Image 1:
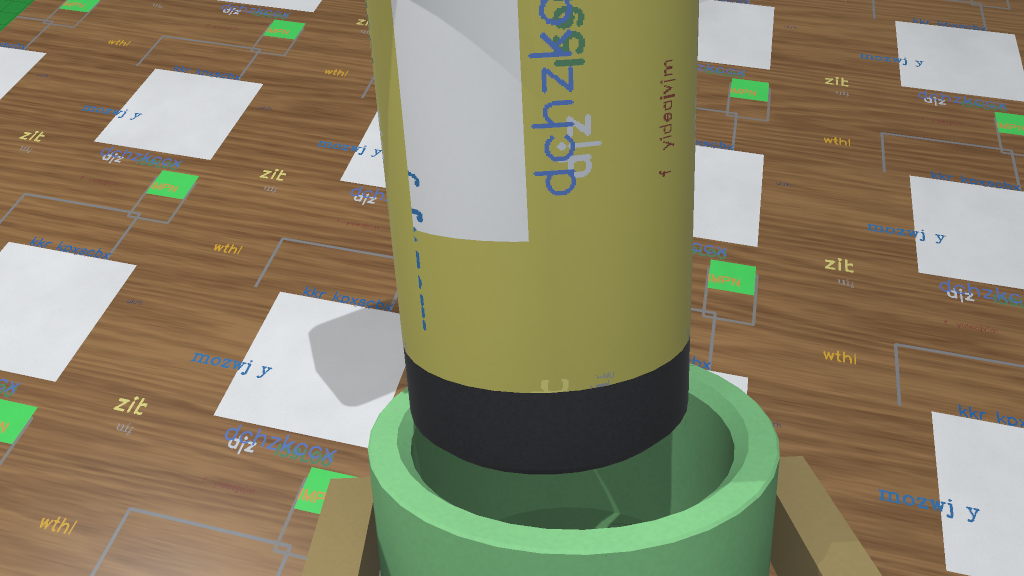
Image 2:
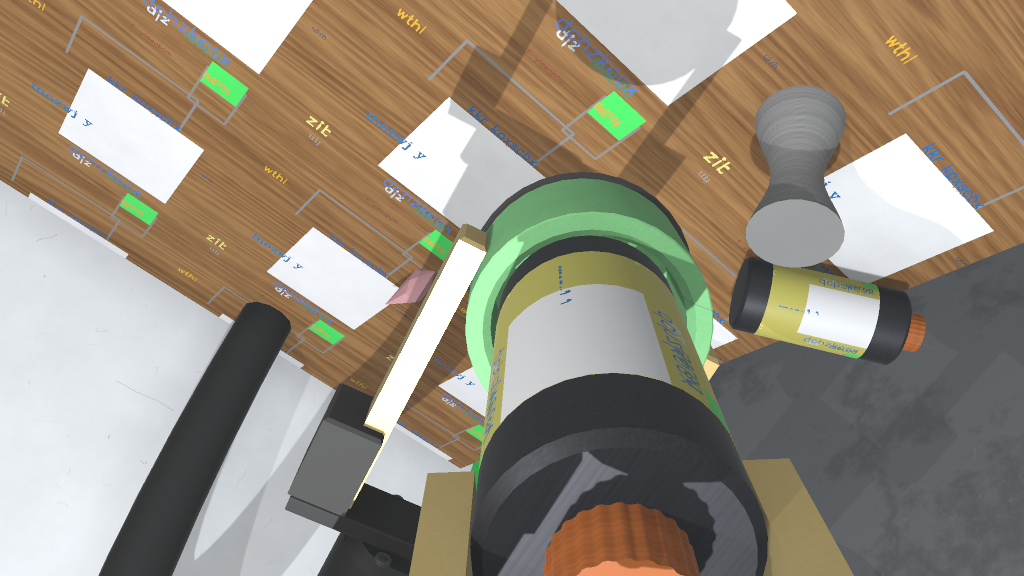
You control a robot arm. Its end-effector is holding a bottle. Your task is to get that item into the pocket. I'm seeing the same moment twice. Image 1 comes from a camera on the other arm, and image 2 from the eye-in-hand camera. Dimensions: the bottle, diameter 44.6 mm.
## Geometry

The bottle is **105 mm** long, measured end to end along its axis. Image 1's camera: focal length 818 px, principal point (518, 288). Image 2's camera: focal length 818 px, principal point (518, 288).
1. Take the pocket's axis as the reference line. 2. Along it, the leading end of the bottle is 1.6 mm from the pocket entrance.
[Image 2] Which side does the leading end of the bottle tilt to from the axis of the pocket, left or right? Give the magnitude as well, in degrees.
1° right
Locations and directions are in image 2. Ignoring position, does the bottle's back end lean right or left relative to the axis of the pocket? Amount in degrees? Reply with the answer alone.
1° left
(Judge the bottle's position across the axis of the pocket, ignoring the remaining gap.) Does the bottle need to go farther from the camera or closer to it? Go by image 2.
Farther from the camera, by 5.0 mm.
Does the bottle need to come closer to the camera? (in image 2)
No.
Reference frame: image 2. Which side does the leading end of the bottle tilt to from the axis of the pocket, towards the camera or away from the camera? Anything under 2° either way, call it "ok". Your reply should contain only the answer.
ok
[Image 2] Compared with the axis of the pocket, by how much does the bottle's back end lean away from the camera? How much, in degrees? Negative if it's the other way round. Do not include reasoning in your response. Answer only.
0
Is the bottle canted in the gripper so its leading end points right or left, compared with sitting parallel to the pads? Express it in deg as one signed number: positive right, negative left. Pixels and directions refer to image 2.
1
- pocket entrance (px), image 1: (570, 423)
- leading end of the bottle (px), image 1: (548, 404)
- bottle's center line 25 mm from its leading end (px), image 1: (542, 259)
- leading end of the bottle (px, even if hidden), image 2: (586, 317)
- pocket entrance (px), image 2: (589, 331)
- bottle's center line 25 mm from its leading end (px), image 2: (592, 361)
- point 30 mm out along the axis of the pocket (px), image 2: (600, 387)
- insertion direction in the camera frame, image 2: [0.00, -0.36, 0.93]
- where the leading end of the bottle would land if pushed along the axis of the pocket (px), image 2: (585, 314)
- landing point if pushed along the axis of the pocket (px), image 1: (548, 413)
